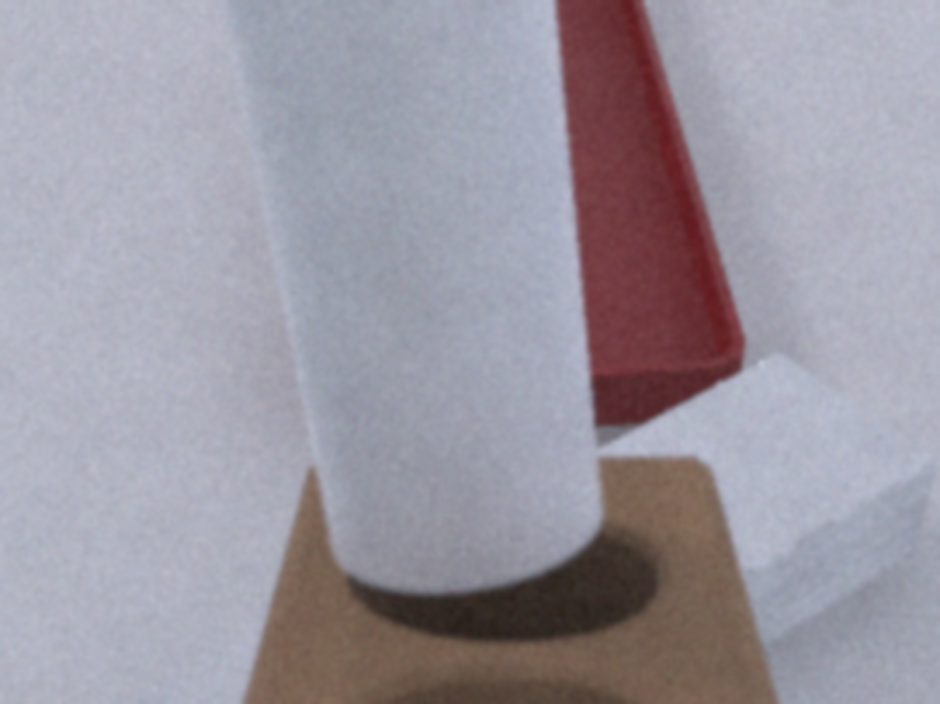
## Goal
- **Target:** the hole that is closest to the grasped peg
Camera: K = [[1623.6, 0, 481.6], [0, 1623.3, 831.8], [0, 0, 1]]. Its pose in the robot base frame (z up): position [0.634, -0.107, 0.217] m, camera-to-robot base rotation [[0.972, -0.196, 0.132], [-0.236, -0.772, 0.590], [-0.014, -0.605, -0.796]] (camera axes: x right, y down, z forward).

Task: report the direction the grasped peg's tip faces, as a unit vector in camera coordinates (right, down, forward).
[0.13, 0.79, 0.60]
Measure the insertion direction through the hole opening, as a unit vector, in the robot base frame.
[-0.08, -0.32, -0.94]
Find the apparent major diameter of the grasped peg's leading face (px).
270 px
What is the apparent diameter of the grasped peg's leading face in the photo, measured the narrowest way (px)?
120 px
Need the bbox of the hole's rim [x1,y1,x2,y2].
[357, 511, 659, 637]
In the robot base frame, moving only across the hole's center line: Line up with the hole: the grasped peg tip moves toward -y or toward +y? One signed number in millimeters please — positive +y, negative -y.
-5.0
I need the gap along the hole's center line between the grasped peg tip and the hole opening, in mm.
2.6 mm
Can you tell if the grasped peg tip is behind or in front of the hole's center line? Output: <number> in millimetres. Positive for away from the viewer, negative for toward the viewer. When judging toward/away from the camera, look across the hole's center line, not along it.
4.4
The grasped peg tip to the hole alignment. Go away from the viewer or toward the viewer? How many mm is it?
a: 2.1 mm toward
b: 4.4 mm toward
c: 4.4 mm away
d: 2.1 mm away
b
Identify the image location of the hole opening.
(507, 569)
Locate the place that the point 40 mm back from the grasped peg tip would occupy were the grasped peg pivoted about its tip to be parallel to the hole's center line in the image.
(459, 70)
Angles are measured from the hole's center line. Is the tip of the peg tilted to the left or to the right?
The tip is tilted to the right.
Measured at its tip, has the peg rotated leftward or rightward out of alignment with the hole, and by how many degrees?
Rightward, 6.9°
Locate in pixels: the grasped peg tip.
(466, 525)
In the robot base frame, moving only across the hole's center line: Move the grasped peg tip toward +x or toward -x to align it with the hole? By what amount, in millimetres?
+x, 2.8 mm
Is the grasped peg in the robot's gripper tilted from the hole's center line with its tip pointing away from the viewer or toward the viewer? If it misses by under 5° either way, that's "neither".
neither
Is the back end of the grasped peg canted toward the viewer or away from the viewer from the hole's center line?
toward
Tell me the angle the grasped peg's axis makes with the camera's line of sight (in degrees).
64.1°
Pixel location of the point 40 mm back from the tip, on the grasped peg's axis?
(400, 80)
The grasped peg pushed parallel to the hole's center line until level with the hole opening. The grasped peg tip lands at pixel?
(467, 550)
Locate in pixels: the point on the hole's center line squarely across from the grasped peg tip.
(507, 544)
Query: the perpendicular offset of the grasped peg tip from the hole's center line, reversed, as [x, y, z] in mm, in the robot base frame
[2.8, -5.0, 1.4]
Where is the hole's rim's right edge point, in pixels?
(658, 568)
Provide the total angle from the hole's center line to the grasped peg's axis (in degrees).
7.6°
